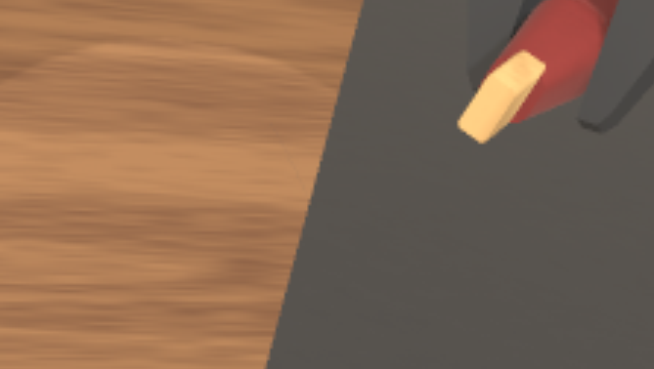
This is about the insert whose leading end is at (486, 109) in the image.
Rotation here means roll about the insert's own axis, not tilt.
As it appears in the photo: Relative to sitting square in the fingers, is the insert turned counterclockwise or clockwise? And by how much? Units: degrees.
Clockwise, 18.7°
